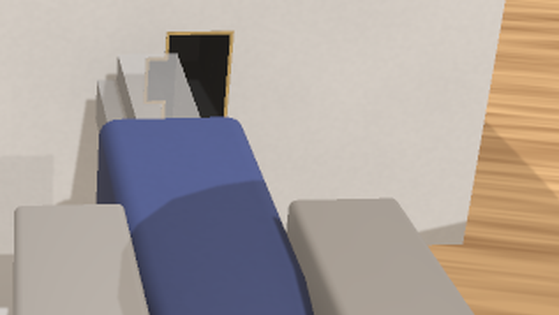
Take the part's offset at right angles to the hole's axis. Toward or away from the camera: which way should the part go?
Away from the camera
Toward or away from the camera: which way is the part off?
Toward the camera
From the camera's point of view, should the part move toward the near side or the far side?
Toward the far side.
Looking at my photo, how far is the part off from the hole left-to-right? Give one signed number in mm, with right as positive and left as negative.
-6.3 mm
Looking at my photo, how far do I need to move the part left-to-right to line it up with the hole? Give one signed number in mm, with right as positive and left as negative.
+6.3 mm
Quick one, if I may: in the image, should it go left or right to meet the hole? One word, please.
right
